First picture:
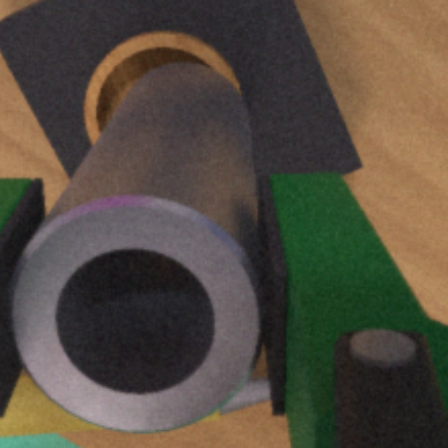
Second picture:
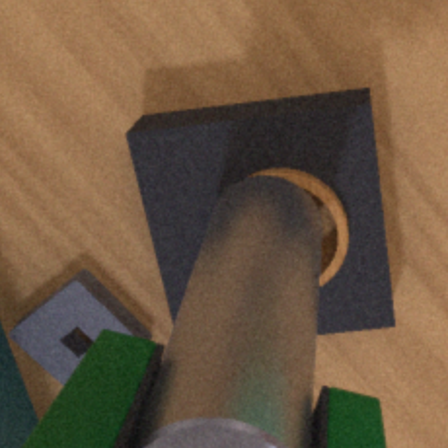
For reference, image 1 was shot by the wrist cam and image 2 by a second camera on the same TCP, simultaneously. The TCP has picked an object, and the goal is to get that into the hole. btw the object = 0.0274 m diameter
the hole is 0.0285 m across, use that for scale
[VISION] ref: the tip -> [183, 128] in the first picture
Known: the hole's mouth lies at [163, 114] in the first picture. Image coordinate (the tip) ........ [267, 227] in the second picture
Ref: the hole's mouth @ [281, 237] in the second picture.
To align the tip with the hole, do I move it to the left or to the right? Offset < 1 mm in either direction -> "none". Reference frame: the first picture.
Left
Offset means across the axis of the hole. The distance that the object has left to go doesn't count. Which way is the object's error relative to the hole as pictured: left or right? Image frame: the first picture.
Right
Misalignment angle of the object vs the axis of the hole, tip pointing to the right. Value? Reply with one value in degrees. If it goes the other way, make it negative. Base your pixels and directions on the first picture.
1
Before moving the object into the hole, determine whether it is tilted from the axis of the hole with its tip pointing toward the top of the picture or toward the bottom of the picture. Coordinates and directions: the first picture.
Down
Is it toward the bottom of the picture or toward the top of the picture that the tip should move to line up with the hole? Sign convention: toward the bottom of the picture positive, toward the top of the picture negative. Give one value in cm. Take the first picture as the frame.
-0.23
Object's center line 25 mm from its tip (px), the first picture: [176, 157]
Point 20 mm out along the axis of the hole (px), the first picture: [158, 141]
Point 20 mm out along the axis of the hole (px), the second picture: [275, 270]
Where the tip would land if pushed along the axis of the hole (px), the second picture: [267, 224]
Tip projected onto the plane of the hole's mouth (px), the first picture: [184, 125]
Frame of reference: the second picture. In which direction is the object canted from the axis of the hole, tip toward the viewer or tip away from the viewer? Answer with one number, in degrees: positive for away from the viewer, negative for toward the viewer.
-3
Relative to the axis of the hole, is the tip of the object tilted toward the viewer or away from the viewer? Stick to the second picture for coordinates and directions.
Toward
